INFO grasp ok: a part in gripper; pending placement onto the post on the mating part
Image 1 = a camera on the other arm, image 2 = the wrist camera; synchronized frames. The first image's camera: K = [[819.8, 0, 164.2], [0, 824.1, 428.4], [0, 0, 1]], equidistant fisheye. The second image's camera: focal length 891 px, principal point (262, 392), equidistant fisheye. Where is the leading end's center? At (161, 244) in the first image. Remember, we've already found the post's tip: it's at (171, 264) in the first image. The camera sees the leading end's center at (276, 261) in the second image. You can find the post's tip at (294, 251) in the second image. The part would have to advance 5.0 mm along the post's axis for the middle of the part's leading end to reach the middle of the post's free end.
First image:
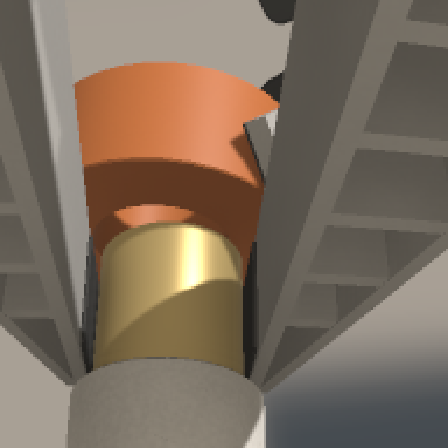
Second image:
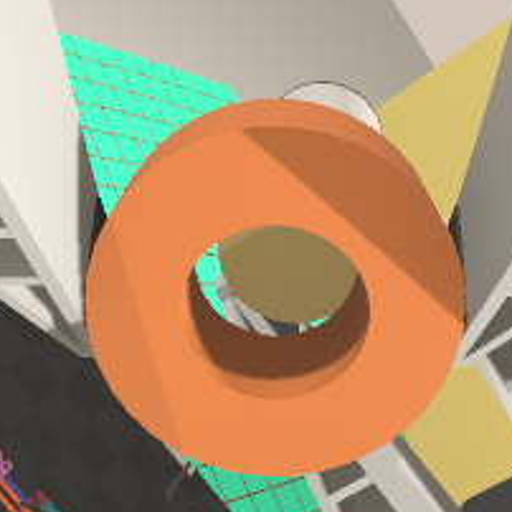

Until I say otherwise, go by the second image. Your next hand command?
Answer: Tilt the part's tail end 5° left, pivoting on its leading end. Move the part 2 mm right and 1 mm to the near side. Then guide it straight on.
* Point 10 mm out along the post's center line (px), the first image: (173, 216)
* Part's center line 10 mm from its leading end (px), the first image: (166, 196)
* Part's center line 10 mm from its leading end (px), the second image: (275, 286)
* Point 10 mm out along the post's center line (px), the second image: (288, 273)
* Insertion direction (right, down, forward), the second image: [0.11, -0.45, 0.89]
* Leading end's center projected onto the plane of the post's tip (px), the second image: (279, 251)
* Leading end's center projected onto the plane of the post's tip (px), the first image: (160, 268)

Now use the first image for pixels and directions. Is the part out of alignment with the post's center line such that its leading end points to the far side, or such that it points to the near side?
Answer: Far side

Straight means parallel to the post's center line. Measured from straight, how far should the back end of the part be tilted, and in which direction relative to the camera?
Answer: 5°, away from the camera
